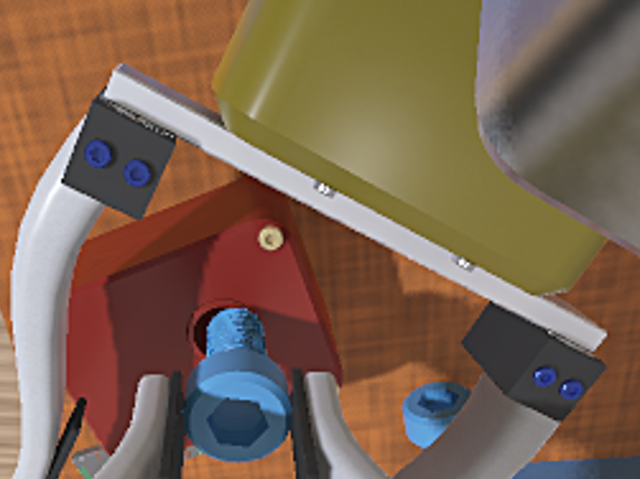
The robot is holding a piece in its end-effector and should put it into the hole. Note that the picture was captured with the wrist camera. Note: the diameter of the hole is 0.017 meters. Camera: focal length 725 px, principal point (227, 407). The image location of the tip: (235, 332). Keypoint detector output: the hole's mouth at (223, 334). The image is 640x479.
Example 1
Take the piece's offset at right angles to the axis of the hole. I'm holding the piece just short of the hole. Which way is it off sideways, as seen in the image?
Right.
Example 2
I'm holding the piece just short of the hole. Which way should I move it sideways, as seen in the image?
Left.
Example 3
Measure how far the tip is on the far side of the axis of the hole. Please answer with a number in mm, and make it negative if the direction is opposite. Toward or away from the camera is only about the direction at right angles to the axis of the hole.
-1.7
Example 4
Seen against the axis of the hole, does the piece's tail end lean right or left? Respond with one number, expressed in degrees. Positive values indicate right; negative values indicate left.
0.1
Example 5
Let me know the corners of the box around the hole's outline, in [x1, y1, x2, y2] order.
[193, 307, 254, 360]
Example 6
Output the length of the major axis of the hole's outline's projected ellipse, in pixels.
61 px
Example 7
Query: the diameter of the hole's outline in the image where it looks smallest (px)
53 px
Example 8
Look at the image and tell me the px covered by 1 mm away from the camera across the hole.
3.2
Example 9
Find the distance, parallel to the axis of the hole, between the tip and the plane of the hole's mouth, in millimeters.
2.3 mm
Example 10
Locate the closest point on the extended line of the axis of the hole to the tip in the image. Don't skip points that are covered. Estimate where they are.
(223, 338)
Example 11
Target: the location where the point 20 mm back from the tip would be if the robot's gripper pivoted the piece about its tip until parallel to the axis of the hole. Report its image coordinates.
(236, 370)
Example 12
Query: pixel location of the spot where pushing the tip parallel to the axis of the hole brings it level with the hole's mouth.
(235, 329)
